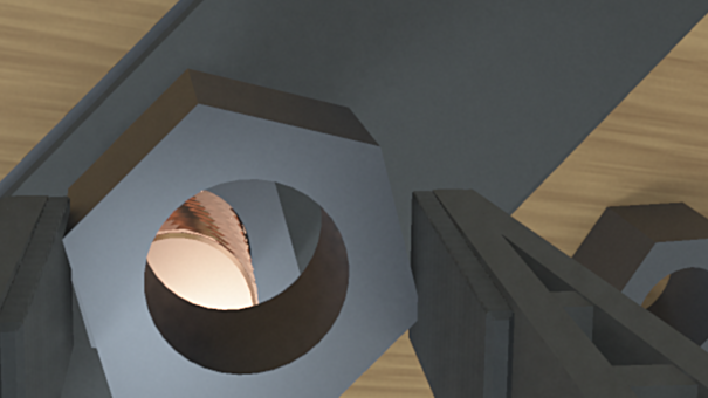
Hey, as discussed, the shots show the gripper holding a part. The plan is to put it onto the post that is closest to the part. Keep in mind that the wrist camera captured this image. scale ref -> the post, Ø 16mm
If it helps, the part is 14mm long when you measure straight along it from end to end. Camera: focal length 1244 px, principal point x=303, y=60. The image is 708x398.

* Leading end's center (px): x=231, y=222
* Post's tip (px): x=176, y=313
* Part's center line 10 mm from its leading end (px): x=243, y=262
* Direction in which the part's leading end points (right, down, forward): [-0.15, -0.20, 0.97]
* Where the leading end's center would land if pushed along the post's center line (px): x=229, y=209
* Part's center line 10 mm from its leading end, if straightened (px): x=234, y=244

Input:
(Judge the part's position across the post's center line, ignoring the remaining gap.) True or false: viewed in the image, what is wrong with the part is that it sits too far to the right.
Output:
True

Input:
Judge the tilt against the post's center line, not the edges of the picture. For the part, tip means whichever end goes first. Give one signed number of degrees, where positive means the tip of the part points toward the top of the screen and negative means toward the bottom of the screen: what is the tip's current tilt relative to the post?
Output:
9

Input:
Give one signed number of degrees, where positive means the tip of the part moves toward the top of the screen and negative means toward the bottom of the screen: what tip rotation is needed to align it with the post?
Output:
-9

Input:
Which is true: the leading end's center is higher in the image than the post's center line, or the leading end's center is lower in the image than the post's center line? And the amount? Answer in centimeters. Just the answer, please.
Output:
Higher, 0.99 cm

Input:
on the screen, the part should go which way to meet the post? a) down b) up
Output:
a

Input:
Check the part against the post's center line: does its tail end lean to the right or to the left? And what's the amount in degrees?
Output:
Right, 4°
